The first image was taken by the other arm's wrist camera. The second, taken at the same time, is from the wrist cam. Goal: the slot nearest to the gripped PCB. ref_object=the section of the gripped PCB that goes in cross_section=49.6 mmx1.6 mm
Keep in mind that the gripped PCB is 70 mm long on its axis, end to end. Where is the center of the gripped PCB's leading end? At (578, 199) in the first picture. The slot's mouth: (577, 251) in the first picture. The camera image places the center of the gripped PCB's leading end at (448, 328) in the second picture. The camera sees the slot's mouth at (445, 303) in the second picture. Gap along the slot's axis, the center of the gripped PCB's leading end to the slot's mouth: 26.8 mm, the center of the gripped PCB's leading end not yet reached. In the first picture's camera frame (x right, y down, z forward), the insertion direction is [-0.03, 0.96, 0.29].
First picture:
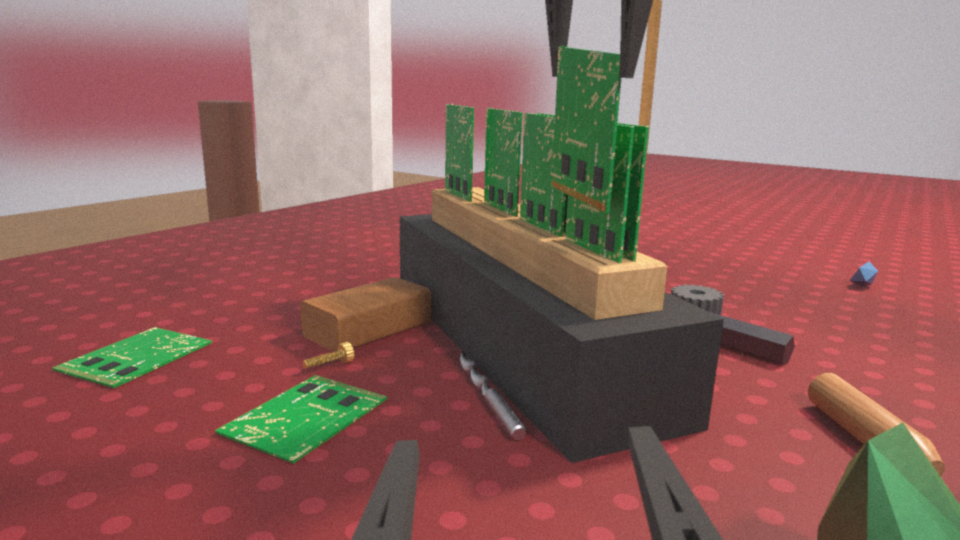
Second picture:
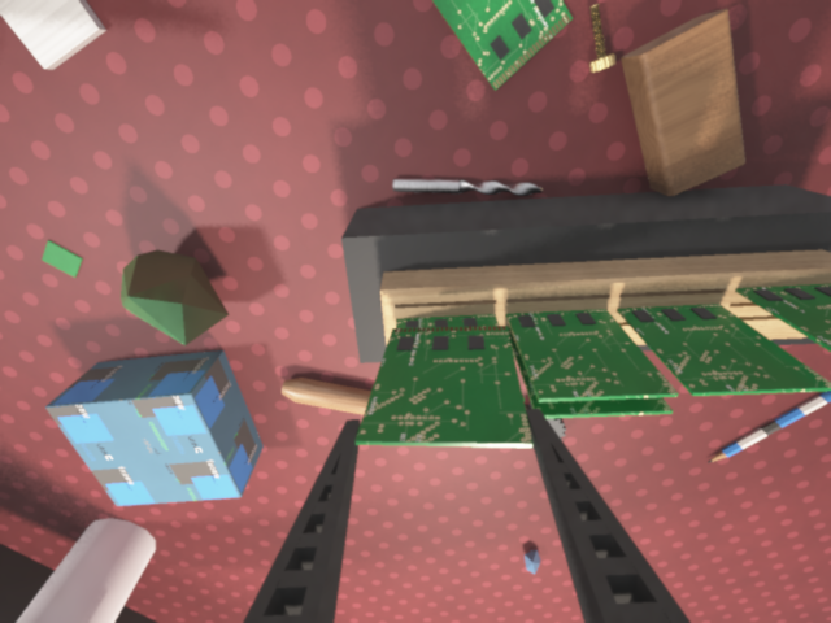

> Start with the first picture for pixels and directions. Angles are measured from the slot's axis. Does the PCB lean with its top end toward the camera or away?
toward
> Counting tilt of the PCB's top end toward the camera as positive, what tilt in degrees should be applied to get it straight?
-6°
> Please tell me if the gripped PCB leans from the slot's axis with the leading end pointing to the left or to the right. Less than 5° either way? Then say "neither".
neither
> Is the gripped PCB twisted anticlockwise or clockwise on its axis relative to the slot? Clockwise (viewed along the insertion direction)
Anticlockwise
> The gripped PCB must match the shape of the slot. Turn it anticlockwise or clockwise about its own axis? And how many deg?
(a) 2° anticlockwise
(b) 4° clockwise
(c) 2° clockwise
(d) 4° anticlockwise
c
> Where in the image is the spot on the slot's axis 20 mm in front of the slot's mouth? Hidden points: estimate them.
(580, 212)
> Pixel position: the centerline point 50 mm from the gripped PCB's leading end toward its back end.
(585, 94)
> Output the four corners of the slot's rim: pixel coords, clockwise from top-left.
(551, 240), (555, 239), (608, 264), (604, 265)
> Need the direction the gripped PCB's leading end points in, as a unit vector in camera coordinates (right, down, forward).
[-0.01, 0.92, 0.39]
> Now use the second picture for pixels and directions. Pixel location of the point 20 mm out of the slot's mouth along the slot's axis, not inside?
(448, 324)
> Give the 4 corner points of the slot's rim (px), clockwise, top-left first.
(394, 304), (496, 299), (496, 303), (395, 308)
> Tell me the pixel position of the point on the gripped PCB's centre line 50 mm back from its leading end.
(444, 400)
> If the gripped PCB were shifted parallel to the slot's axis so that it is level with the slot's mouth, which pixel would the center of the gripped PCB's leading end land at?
(445, 300)
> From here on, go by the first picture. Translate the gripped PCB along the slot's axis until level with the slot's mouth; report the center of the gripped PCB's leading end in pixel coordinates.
(574, 251)
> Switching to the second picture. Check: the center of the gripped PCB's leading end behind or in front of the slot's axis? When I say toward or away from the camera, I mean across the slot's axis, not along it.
In front
